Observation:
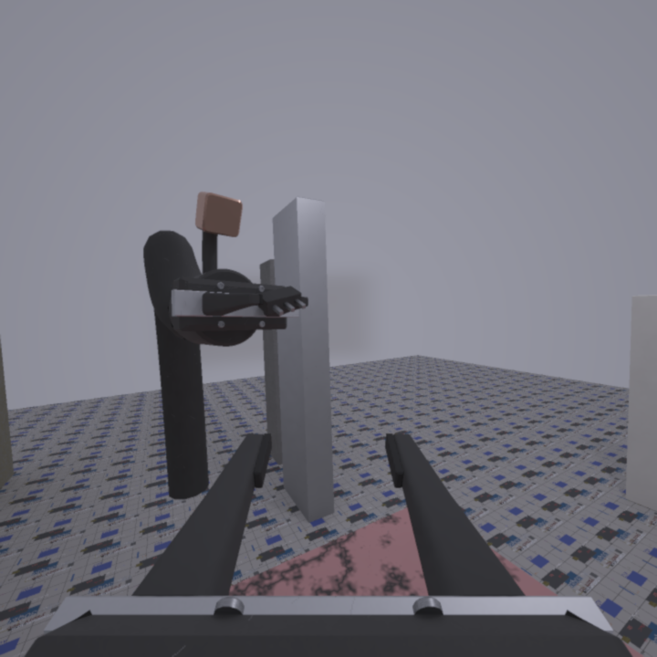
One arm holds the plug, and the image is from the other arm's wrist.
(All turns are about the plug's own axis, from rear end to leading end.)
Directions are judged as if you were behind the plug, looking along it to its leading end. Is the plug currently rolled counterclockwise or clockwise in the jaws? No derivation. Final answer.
Clockwise
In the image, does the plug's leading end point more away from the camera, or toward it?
Toward
